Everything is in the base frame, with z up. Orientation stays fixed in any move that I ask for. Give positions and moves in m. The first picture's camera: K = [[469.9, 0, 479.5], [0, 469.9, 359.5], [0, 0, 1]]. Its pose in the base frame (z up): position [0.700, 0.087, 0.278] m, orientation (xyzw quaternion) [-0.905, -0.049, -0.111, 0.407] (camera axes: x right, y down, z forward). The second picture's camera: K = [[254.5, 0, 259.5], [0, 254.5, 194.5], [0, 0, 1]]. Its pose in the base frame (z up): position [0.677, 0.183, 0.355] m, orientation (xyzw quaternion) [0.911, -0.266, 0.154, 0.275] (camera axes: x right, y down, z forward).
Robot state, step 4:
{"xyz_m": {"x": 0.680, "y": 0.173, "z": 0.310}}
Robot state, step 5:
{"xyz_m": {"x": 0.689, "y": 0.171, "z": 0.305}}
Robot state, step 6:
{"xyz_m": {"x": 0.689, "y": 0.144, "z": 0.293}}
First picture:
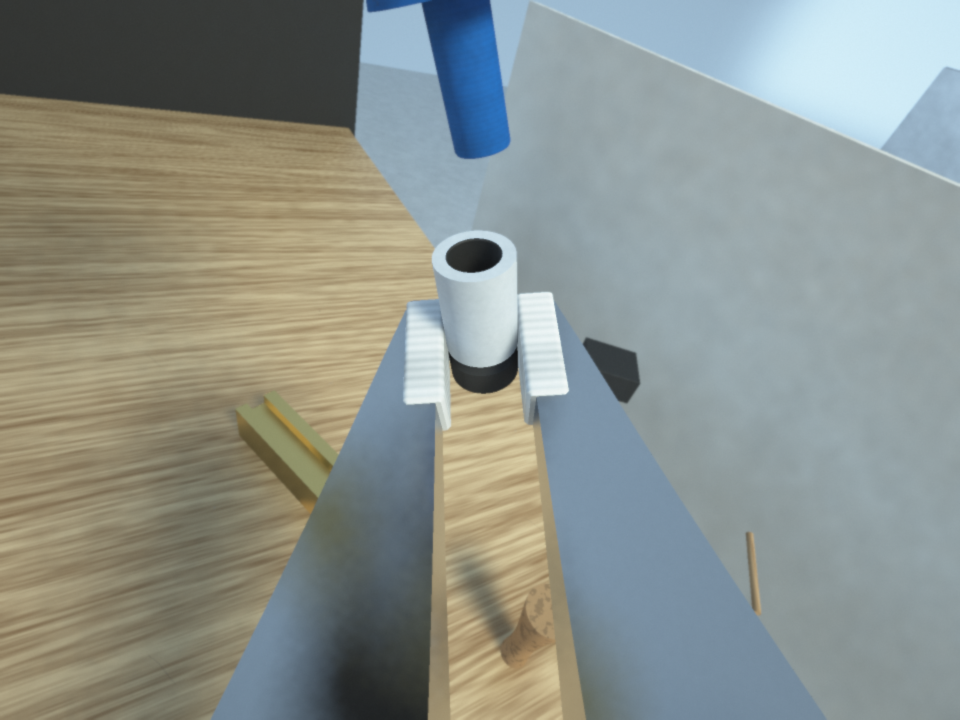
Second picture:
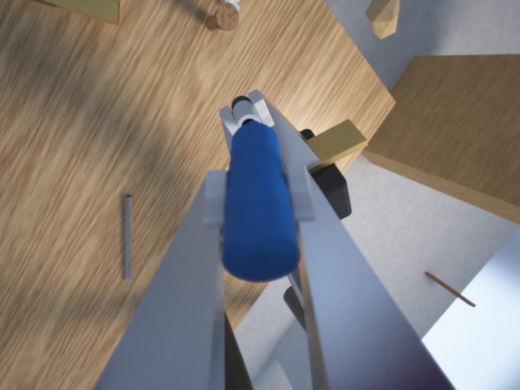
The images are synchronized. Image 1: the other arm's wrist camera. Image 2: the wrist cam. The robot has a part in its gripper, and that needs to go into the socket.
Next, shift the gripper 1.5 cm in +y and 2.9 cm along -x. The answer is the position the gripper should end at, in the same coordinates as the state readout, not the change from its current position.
{"x": 0.660, "y": 0.159, "z": 0.293}
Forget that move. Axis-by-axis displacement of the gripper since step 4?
{"x": 0.009, "y": -0.029, "z": -0.017}
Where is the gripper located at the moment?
{"x": 0.689, "y": 0.144, "z": 0.293}
